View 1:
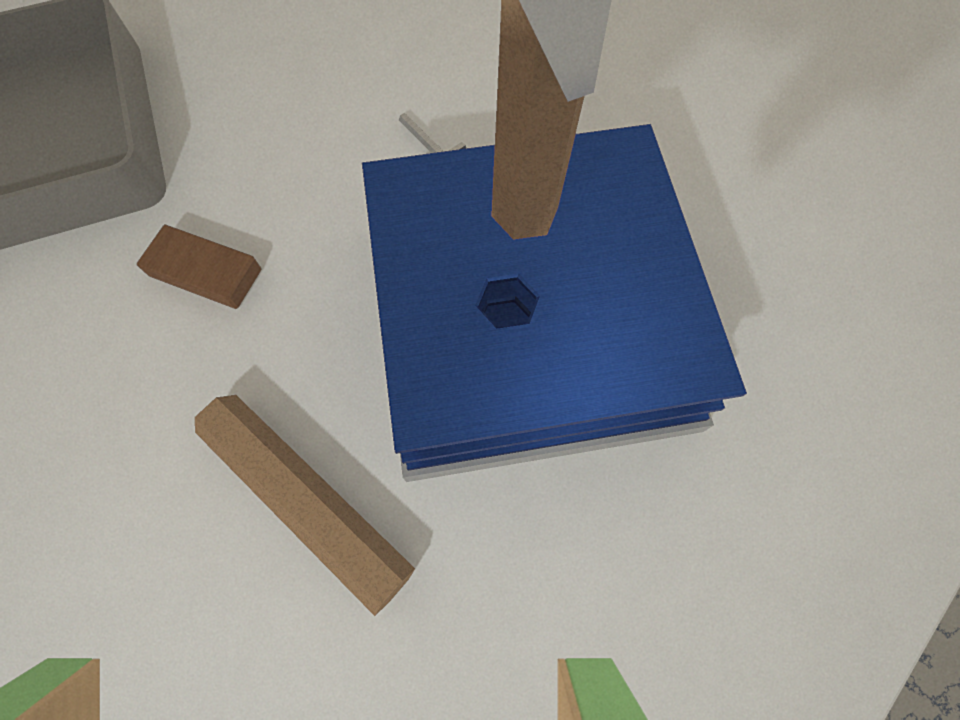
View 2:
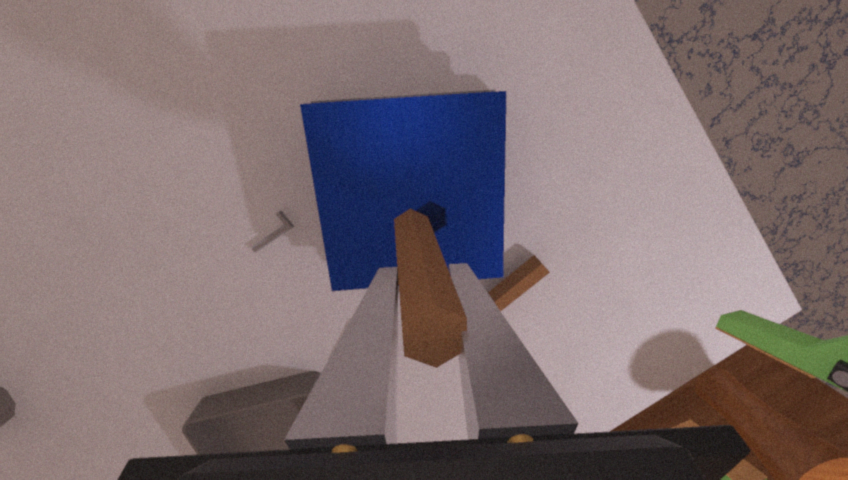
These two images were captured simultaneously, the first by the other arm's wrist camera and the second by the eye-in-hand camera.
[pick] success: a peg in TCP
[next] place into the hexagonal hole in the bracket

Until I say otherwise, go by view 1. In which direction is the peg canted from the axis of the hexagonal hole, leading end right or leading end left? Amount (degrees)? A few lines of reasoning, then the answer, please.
Leading end at (524, 211)
50 mm back along its center line: (542, 89)
If it were straight, that would be at (540, 83)
The difference has a component of 2.2 px right
At about 4.25 px/mm, that's 2.2 / 4.25 = 0.5 mm
Its rear end leans asin(0.5 / 50) = 1° that way, so its leading end points left
Final answer: Left, 1°
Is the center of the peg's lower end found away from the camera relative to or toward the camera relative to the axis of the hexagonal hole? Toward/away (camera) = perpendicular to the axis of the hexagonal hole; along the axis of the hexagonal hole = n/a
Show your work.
View 1: leading end at (524, 211), hexagonal hole at (507, 300)
View 2: leading end at (411, 227), hexagonal hole at (430, 218)
Let g be the gap along the axis, d the offset away from view 1's camera, and s the offset to the right in view 1
s ≈ 2.4 mm
In view 1 it looks 28.6 mm out along the axis: 0.46 g + 0.89 d - 0.01 s = 28.6
In view 2 it looks 1.7 mm out along the axis: 0.3 g - 0.45 d - 0.84 s = 1.7
Solving: g = 34.2 mm, d = 14.5 mm
Final answer: Away
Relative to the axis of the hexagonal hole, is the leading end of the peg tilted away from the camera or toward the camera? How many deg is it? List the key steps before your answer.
If it were straight, the peg would be seen about 36° from end-on
It's seen about 34° from end-on
Its rear end leans 36 - 34 = 2° toward the camera, so its leading end points away from the camera
Final answer: Away, 2°
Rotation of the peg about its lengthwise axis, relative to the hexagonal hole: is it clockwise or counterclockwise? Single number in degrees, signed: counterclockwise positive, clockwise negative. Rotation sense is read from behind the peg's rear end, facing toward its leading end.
-1
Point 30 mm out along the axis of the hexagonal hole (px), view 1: (512, 257)
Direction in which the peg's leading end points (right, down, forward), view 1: [-0.01, 0.32, 0.95]
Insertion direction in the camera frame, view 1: [0.00, 0.36, 0.93]
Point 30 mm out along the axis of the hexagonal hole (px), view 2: (434, 233)
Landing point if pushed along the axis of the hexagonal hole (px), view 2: (410, 210)
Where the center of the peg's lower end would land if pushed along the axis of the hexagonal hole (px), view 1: (517, 267)
